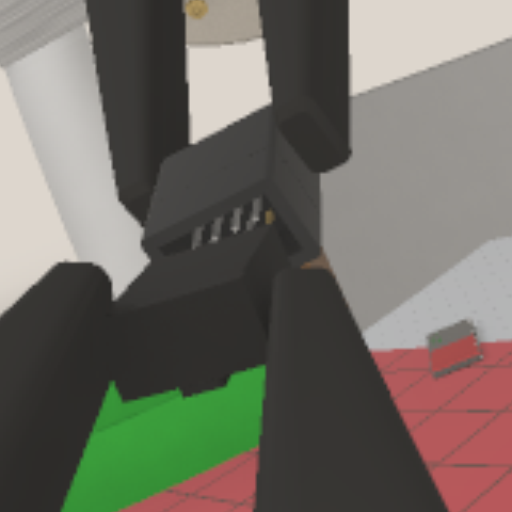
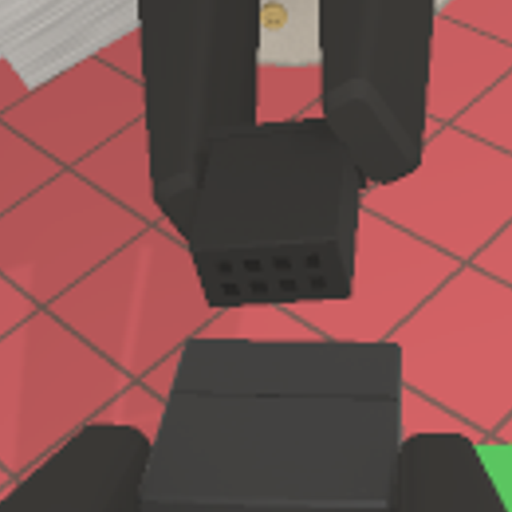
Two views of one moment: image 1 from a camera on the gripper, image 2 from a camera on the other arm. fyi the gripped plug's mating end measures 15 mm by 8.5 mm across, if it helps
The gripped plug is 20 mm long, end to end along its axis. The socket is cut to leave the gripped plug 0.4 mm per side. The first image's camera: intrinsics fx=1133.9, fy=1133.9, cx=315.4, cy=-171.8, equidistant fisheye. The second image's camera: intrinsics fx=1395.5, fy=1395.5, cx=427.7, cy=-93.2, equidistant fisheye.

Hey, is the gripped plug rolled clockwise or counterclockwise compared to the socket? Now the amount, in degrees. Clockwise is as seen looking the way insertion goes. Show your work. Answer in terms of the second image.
Across its leading end, its midline runs from (198, 280) to (344, 269)
Matched to the socket, that would run from (196, 273) to (345, 277)
So it's rolled about 8° clockwise
Answer: 8° clockwise
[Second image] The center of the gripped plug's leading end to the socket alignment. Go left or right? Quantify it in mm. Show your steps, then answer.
Leading end at (270, 275), socket at (294, 401)
Gap along the axis ≈ 15.8 mm
Pushed straight in, it lands at (252, 356)
Its miss has a component of 49.6 px left
Scale that way ≈ 11.07 px/mm
Offset = 49.6 / 11.07 = 4.5 mm
Answer: 4.5 mm right
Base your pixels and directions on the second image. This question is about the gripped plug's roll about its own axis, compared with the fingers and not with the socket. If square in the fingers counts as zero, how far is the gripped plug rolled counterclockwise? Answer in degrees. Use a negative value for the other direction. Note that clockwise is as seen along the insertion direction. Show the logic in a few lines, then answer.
Across its leading end, its midline runs from (198, 280) to (344, 269)
Square in the fingers, that would run from (209, 299) to (333, 250)
So it's rolled about 21° counterclockwise
Answer: 21
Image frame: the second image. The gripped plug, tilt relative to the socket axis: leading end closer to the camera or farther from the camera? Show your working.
Leading end at (270, 275)
20 mm back along its center line: (289, 153)
If it were straight, that would be at (288, 193)
The difference has a component of 41.3 px closer to the camera
At about 8.05 px/mm, that's 41.3 / 8.05 = 5.1 mm
Its tail end leans asin(5.1 / 20) = 15° that way, so its leading end points farther from the camera
Answer: Farther
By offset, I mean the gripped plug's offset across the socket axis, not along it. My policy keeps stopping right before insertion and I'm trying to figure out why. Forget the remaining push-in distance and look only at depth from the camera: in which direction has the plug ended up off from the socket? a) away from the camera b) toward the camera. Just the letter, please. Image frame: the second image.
b
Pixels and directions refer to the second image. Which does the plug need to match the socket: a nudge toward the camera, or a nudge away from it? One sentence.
It needs a nudge away from the camera.
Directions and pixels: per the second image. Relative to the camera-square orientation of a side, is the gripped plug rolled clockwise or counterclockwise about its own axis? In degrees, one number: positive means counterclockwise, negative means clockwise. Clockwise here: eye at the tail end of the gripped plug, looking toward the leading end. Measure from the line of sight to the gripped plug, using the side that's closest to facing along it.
-18
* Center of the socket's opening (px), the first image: (230, 249)
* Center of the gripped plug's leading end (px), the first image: (226, 275)
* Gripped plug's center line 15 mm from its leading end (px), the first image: (193, 324)
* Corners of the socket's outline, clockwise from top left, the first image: (158, 247), (264, 194), (303, 249), (198, 300)
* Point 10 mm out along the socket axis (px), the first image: (225, 291)
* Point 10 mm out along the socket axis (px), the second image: (303, 346)
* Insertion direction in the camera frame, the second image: [0.00, 0.22, -0.97]
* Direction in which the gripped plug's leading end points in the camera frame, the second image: [-0.02, 0.47, -0.88]
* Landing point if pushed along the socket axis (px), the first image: (234, 208)
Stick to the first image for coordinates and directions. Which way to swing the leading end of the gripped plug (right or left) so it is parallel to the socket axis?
Left
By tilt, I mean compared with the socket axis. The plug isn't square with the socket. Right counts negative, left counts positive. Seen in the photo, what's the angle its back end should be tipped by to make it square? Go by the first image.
-10°
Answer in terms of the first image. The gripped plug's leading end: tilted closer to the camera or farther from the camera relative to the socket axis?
Farther
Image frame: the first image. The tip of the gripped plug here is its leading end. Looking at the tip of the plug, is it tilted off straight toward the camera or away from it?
Away
